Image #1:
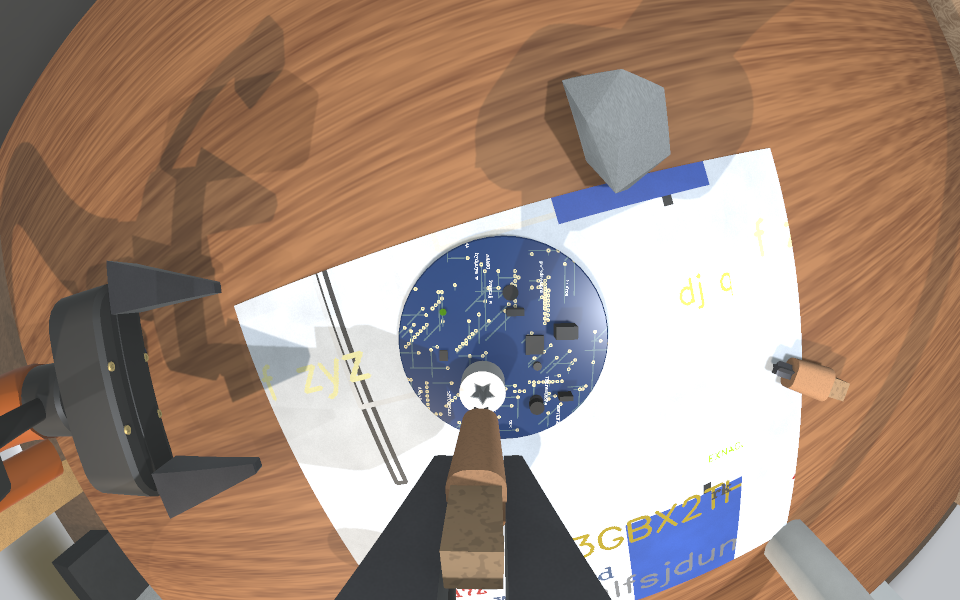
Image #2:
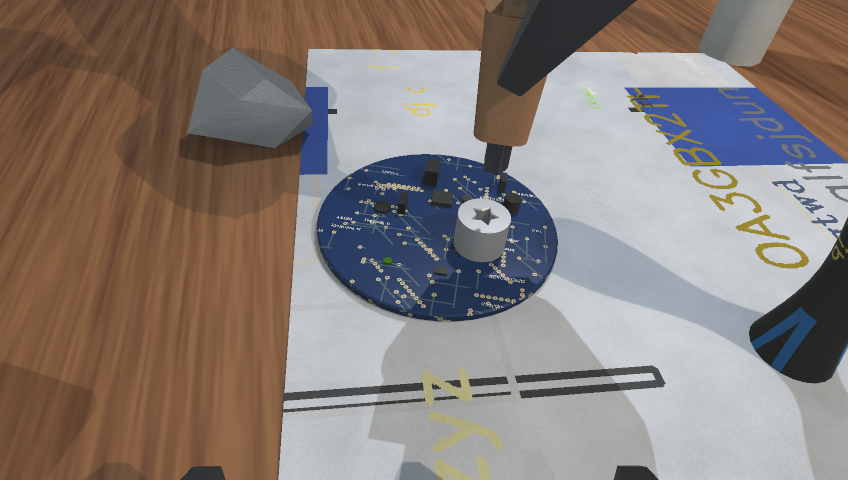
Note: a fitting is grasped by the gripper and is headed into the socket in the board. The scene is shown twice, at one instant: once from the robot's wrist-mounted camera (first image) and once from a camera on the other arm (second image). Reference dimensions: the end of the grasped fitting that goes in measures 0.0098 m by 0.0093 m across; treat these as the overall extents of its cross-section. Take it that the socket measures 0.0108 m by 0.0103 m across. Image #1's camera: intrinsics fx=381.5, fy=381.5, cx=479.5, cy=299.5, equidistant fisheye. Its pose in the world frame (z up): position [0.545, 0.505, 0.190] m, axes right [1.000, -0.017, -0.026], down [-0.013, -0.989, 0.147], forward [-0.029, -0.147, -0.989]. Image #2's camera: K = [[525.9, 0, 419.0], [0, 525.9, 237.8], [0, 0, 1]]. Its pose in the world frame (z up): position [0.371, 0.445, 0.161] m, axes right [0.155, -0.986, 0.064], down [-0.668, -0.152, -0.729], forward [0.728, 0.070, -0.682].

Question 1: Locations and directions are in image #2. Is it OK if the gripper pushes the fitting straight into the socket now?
Yes. It's lined up and straight, so push it straight in.
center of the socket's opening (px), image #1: (482, 393)
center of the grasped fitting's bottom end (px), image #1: (481, 414)
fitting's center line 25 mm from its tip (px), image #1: (479, 443)
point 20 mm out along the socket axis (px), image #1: (481, 410)
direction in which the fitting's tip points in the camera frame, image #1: [0.03, -0.15, 0.99]
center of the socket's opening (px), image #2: (484, 215)
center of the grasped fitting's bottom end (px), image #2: (493, 169)
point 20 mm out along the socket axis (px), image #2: (492, 176)
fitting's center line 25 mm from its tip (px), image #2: (505, 111)
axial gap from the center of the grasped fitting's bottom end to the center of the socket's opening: 23.2 mm
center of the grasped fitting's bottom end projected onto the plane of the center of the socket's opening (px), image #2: (484, 215)
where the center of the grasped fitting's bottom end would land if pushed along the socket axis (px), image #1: (482, 393)

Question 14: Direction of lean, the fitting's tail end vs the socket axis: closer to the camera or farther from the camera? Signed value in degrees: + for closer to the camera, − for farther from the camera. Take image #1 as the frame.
0.0
